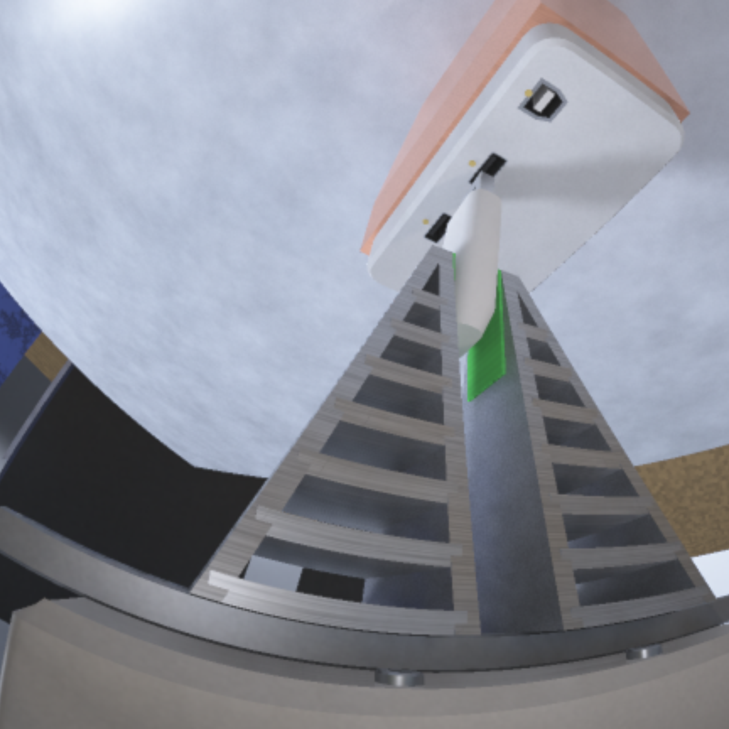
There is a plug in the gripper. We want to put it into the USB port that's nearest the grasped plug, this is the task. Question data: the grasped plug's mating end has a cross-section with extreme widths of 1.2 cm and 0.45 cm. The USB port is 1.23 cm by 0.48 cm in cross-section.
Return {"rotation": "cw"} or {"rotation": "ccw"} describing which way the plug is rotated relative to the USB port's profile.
{"rotation": "ccw"}

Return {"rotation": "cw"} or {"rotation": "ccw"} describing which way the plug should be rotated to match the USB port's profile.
{"rotation": "cw"}

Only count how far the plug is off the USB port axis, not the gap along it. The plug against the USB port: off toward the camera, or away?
away

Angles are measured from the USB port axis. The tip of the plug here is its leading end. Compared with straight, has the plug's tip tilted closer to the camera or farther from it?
Farther from the camera.

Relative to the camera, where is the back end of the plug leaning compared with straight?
Toward the camera

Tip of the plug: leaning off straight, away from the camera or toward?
Away

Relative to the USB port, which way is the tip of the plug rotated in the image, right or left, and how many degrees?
Right, 3 degrees

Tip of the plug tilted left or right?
Right

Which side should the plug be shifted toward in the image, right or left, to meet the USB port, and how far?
Right, 3 mm

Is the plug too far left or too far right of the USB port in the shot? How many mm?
Left, 3 mm
